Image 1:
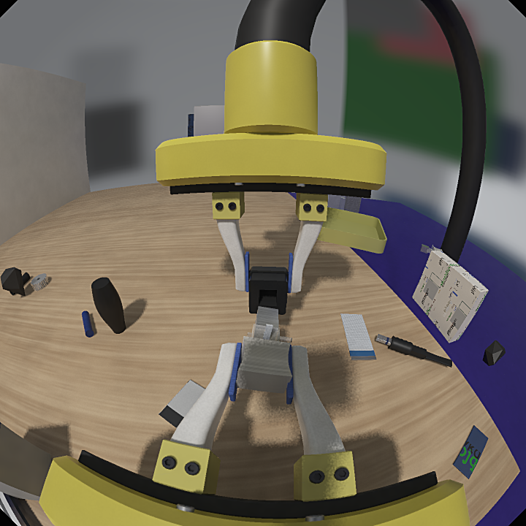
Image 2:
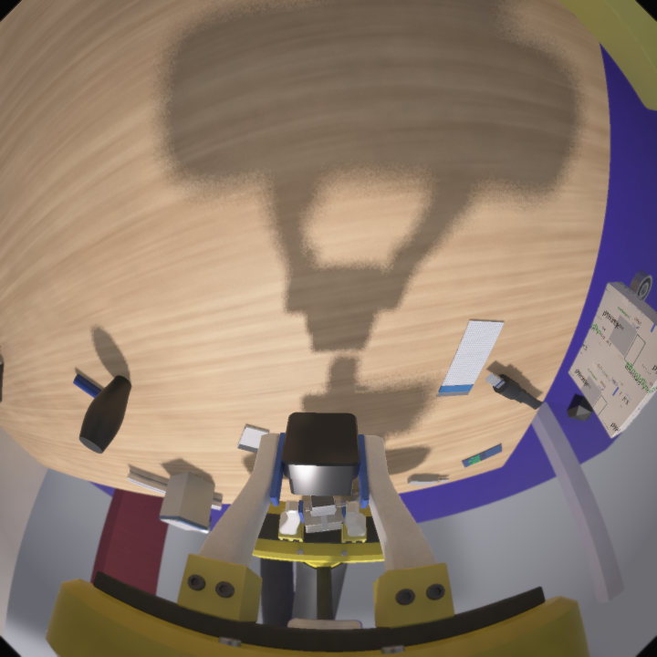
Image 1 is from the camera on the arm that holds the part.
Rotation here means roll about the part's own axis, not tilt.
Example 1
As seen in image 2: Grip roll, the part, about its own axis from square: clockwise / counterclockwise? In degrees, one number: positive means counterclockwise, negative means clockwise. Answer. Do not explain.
+9
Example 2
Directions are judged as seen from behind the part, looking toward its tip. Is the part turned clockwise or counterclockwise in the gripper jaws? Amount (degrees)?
clockwise, 9 deg
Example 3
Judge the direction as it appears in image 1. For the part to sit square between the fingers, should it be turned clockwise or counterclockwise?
counterclockwise
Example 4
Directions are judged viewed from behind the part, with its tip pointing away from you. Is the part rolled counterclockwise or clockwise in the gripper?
clockwise
